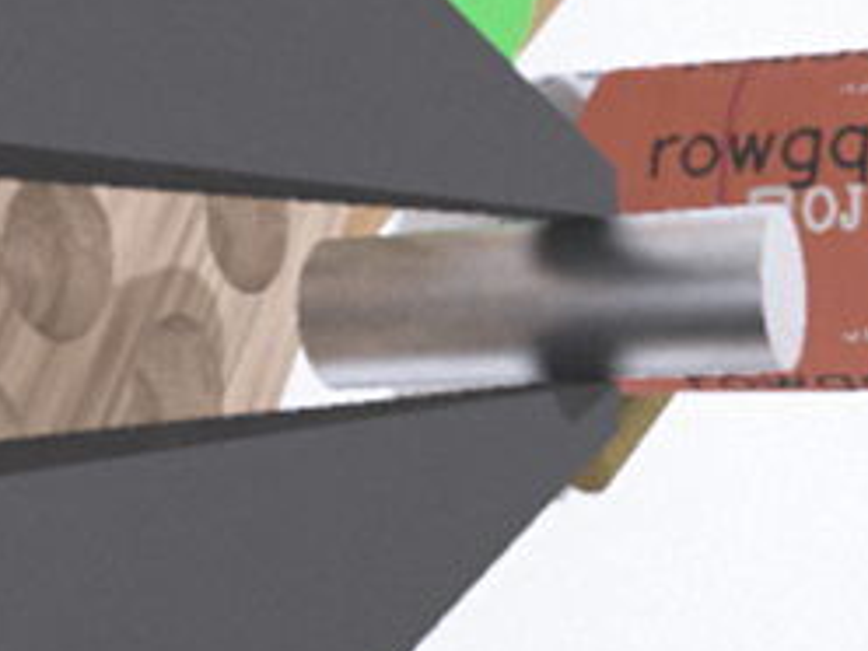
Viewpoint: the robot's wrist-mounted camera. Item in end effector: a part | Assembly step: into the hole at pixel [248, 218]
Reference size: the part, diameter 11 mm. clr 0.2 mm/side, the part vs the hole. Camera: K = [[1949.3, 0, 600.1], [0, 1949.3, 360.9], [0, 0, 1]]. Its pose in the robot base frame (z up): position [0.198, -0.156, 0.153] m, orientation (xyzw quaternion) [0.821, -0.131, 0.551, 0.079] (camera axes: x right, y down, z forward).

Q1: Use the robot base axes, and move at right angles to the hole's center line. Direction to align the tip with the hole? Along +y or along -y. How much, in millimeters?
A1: 6.4 mm +y
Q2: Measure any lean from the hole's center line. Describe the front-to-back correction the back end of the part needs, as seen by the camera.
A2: Leaning toward the camera
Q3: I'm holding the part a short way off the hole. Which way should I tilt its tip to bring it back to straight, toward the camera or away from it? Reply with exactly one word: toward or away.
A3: away
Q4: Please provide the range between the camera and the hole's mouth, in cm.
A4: 14.8 cm
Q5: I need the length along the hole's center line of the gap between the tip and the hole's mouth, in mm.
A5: 8.4
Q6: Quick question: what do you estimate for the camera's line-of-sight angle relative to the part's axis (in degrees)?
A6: 62.3
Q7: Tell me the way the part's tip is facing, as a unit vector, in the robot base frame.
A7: [-0.05, -0.02, -1.00]
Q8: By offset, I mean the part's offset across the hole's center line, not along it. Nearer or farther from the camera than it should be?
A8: nearer
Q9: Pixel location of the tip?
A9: (334, 314)
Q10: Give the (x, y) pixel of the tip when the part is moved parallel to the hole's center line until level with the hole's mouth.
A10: (234, 317)
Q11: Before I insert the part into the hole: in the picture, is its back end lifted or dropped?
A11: Lifted
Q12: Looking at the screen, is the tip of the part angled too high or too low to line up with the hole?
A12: Too low
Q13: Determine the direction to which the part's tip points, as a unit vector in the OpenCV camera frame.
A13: [-0.94, 0.05, 0.34]
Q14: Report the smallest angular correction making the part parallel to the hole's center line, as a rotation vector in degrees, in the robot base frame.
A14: [1, -3, 0]
